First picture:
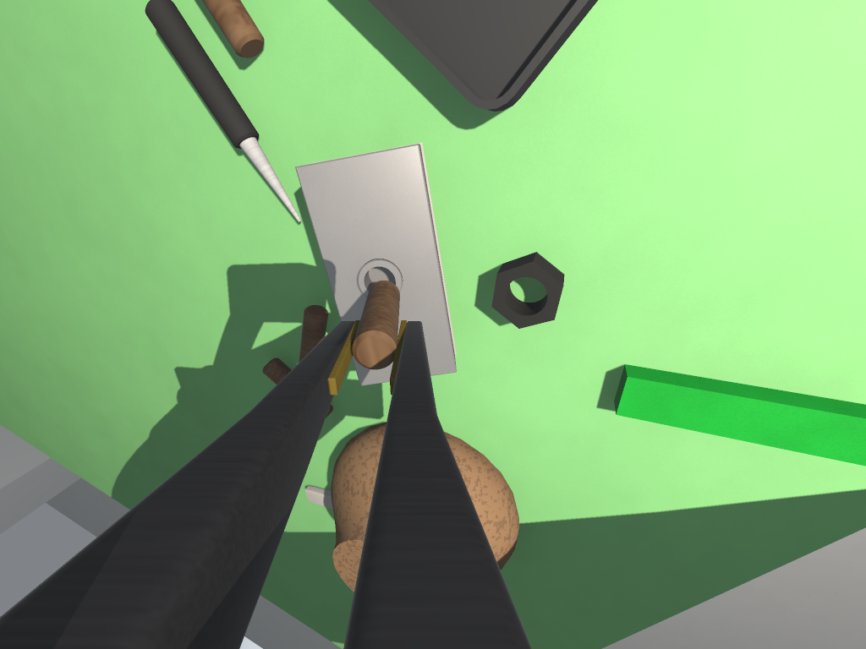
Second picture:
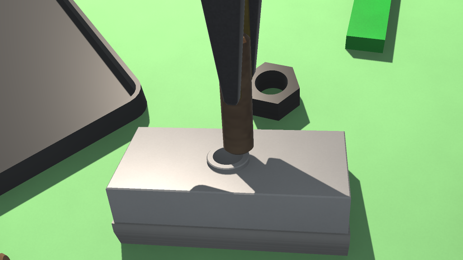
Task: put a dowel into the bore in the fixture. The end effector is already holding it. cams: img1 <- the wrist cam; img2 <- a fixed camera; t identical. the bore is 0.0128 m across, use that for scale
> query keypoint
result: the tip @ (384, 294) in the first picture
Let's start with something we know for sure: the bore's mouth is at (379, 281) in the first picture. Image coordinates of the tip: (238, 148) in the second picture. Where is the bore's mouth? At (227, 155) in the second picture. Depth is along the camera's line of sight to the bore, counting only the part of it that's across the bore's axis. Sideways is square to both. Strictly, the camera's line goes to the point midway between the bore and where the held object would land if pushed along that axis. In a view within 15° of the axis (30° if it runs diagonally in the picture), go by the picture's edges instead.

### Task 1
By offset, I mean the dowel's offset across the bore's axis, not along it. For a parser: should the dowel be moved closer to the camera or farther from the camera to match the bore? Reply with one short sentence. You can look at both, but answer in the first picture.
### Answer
It should be moved closer to the camera.

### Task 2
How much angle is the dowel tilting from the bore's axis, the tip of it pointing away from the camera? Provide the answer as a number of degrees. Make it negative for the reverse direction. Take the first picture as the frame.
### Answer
2

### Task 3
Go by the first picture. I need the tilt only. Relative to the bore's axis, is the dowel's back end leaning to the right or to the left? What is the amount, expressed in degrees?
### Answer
right, 3°

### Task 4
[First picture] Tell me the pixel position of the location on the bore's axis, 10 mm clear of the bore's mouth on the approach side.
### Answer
(376, 290)

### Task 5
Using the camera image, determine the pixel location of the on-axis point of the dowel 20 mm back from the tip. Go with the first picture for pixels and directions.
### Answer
(381, 313)

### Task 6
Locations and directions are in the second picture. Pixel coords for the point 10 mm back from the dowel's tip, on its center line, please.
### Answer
(237, 127)

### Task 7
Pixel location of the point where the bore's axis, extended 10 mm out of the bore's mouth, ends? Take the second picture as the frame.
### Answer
(226, 135)

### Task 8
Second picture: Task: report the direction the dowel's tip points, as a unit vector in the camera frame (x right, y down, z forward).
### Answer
[0.05, 0.87, 0.49]

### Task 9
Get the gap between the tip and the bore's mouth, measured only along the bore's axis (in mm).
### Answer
3 mm

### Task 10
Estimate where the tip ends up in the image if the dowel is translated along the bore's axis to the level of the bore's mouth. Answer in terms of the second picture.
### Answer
(239, 154)

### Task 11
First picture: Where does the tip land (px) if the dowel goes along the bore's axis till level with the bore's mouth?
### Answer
(385, 291)

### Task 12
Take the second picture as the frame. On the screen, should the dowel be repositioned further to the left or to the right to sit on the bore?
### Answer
It should be repositioned further to the left.

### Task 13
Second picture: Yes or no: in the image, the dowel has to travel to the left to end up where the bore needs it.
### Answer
Yes
